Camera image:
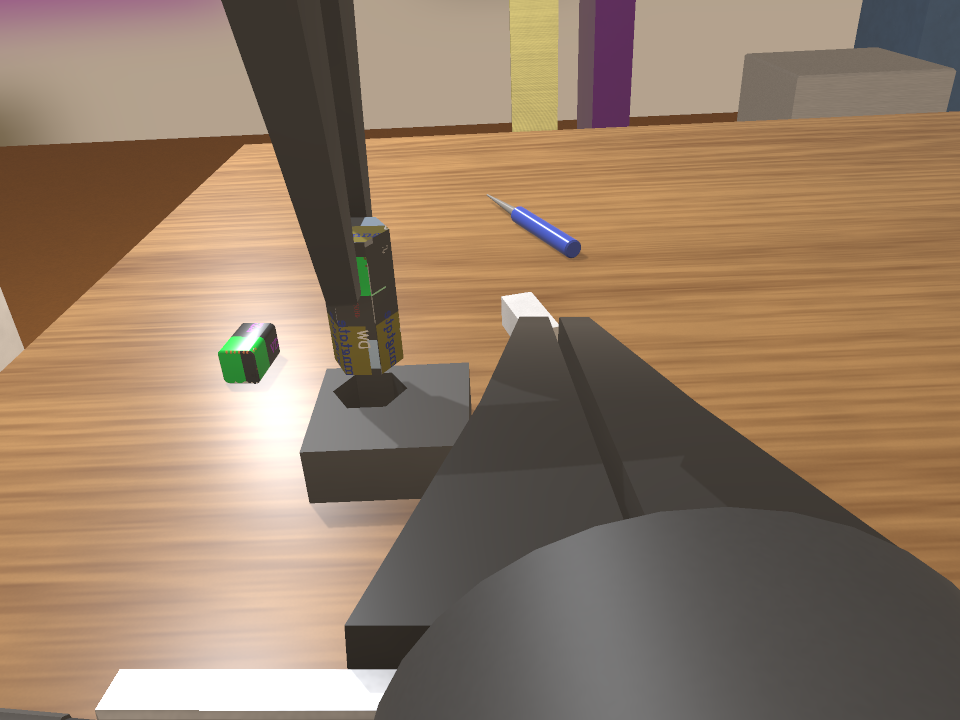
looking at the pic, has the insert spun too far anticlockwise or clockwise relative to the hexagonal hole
clockwise
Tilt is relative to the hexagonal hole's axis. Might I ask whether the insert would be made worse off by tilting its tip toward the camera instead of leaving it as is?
No
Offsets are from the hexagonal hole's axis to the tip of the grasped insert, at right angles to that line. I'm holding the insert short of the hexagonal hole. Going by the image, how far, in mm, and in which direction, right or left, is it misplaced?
1 mm, right
